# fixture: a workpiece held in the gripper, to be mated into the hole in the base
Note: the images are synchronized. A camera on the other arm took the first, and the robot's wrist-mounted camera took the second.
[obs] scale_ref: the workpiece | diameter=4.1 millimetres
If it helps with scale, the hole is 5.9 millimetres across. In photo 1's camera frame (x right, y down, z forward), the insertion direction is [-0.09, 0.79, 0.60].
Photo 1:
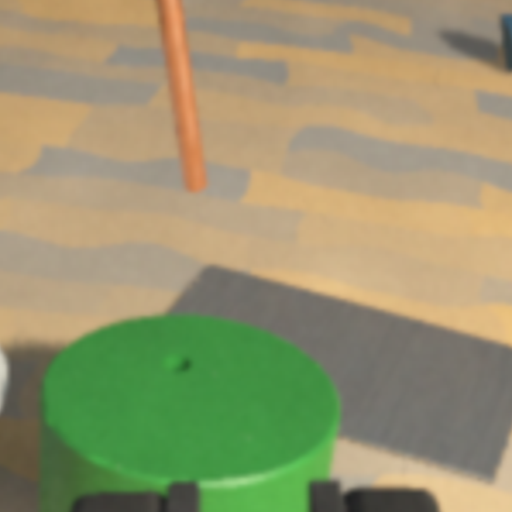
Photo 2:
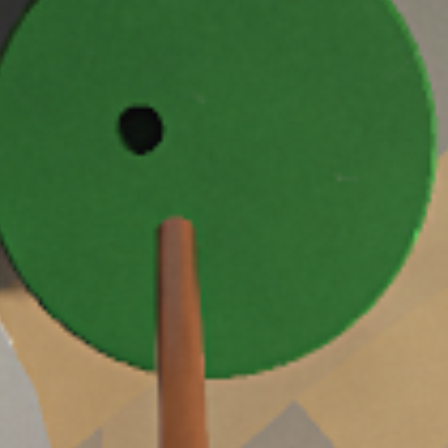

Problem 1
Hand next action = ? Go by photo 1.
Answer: Swing the workpiece's rear end 10° to the right and 12° further from the camera, pivoting on its tip. Shift the workpiece 1.0 mm to the left and 5.3 mm further from the camera. Then push it straight in.
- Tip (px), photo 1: [195, 185]
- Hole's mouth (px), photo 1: [175, 363]
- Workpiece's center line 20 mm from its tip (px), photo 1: [181, 89]
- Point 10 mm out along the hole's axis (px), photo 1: [179, 319]
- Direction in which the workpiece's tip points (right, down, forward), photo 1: [0.10, 0.65, 0.75]
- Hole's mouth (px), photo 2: [139, 129]
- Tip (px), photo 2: [176, 236]
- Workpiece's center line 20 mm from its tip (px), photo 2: [179, 352]
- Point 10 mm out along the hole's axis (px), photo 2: [137, 145]
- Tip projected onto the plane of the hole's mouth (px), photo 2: [176, 154]
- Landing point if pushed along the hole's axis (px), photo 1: [180, 379]
